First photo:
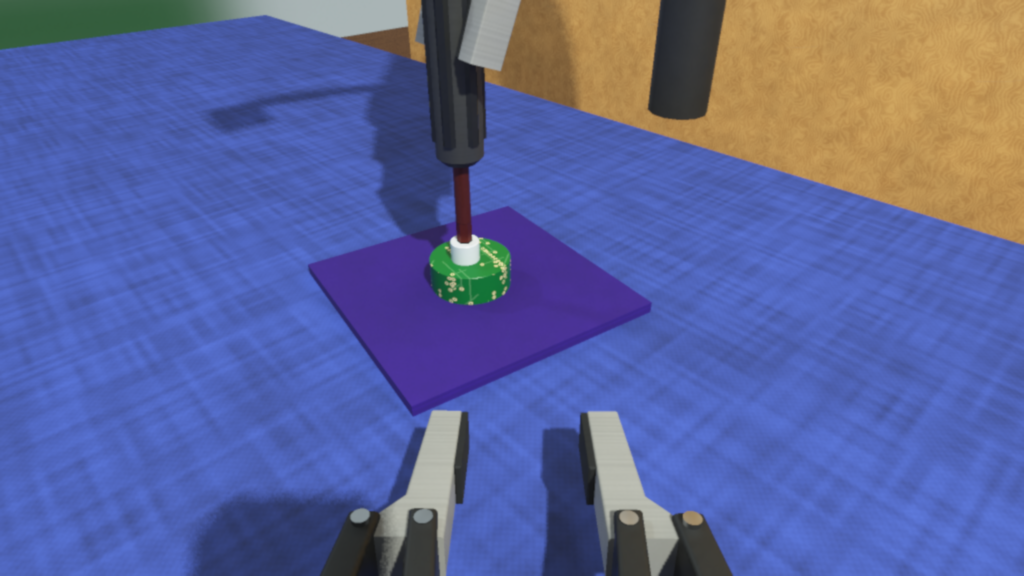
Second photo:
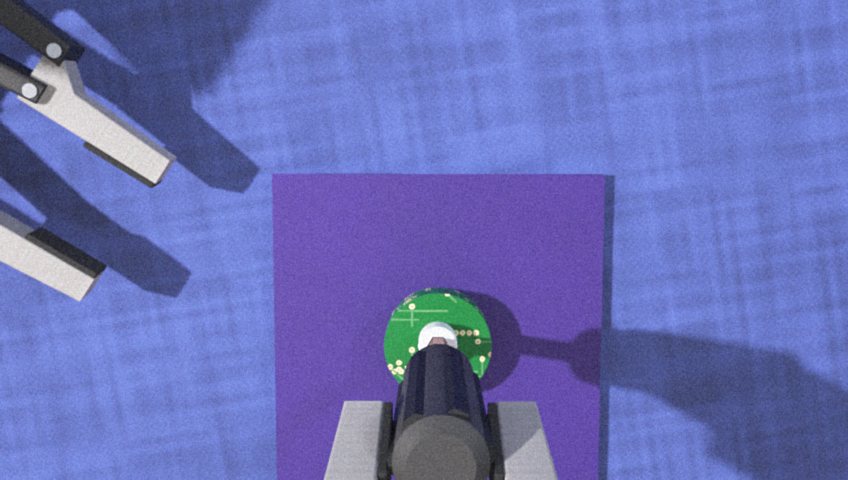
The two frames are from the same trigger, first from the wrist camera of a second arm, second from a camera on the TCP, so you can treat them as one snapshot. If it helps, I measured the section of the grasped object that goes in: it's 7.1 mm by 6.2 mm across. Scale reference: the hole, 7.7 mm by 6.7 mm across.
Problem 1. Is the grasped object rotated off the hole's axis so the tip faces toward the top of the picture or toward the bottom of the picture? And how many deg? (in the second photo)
0°
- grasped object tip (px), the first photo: (464, 239)
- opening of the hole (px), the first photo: (464, 240)
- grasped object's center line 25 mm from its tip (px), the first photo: (461, 189)
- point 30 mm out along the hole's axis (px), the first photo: (461, 179)
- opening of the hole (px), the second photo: (437, 346)
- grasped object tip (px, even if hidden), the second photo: (438, 346)
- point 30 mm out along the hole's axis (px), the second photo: (438, 368)
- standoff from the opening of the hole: 0.000 m
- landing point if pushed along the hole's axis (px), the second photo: (438, 346)
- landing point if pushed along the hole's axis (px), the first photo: (464, 240)

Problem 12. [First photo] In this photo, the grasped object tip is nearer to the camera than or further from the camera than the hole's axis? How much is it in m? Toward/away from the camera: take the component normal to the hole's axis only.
0.000 m

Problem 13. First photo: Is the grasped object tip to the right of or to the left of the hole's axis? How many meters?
0.000 m
